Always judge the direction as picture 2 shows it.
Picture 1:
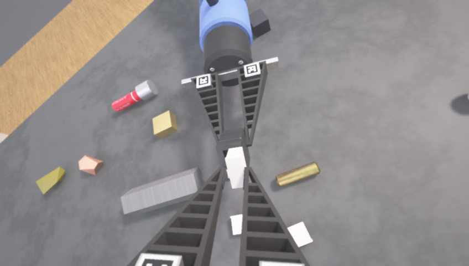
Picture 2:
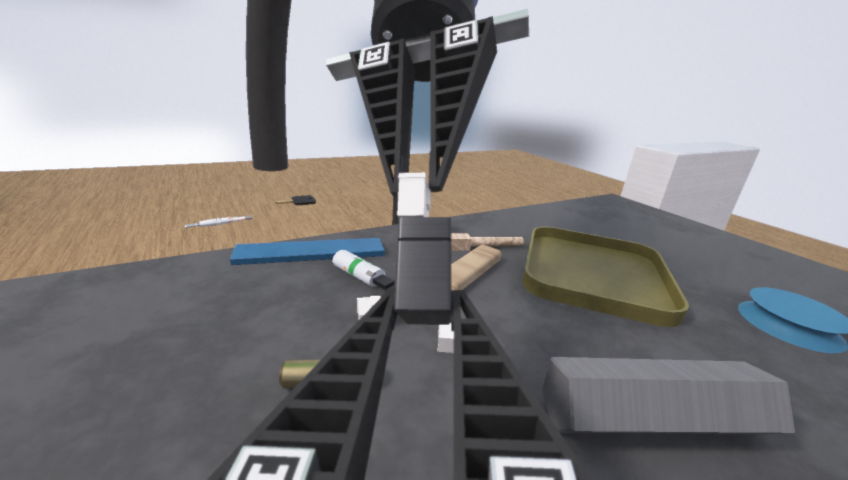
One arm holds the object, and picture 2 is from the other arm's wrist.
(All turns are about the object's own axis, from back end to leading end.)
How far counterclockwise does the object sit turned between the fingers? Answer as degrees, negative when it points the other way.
-11
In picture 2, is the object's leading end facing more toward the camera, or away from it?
toward
